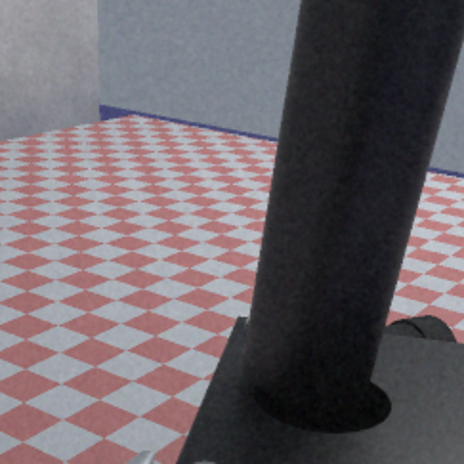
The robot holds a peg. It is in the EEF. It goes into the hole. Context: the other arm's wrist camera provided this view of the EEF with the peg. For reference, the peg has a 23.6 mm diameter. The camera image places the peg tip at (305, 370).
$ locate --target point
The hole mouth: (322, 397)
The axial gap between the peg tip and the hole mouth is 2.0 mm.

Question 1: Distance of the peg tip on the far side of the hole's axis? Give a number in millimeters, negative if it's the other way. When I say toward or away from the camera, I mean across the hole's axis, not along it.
+6.0
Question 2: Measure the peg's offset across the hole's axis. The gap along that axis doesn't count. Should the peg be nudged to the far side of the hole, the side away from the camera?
No
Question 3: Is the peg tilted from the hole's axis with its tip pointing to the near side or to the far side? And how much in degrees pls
Far side, 3 degrees
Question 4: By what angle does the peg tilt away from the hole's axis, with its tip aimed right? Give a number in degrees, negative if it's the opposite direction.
-5
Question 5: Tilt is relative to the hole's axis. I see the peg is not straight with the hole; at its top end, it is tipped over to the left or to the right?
It is tipped to the right.
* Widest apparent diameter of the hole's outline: 139 px
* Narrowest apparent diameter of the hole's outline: 64 px
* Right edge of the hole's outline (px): (391, 406)
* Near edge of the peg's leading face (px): (300, 404)
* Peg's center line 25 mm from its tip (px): (333, 241)
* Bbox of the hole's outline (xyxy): [253, 367, 391, 433]
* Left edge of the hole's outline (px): (253, 389)
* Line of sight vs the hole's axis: 62 degrees
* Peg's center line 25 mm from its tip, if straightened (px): (322, 236)
